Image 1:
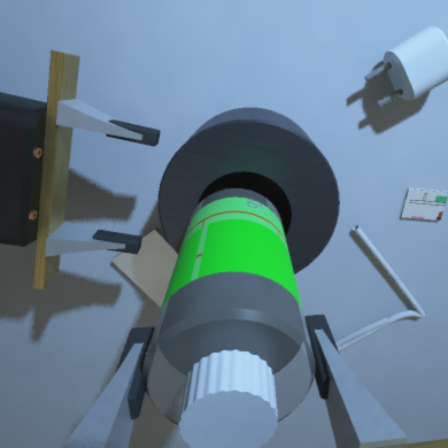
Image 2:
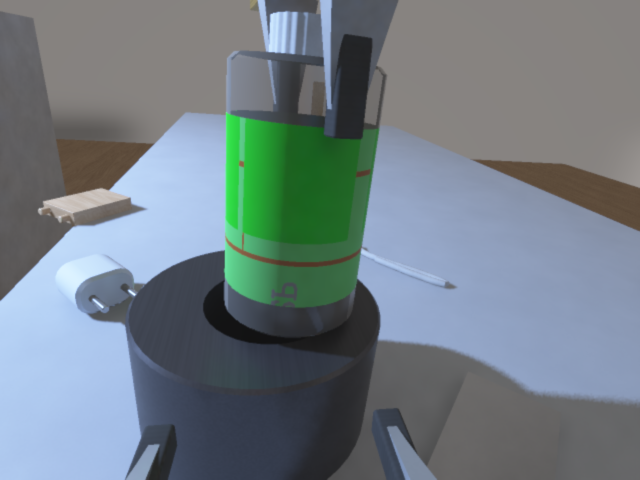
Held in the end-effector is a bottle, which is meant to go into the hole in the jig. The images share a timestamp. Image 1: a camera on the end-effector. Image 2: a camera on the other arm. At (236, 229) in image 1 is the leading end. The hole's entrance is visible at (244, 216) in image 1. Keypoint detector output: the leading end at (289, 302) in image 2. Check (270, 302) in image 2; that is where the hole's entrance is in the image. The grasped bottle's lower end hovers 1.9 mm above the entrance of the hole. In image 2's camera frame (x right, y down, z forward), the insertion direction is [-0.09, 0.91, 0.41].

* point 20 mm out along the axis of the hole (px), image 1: (242, 233)
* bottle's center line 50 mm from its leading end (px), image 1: (233, 287)
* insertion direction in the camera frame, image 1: [-0.03, -0.32, 0.95]
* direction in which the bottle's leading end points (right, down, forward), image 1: [-0.07, -0.34, 0.94]
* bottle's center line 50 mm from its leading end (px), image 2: (298, 186)
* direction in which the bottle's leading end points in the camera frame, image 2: [-0.10, 0.93, 0.36]
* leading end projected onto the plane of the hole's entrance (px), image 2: (289, 306)
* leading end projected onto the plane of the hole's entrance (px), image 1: (236, 228)
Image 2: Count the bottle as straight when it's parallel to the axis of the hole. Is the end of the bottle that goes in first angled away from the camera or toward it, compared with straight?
toward
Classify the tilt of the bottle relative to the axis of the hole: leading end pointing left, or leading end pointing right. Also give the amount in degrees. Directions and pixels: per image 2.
left, 0.8°
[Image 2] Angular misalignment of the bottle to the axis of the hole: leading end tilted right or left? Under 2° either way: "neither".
neither
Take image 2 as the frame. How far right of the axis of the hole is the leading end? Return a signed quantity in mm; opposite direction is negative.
8.2
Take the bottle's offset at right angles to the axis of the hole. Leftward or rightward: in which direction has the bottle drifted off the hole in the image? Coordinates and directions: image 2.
Rightward
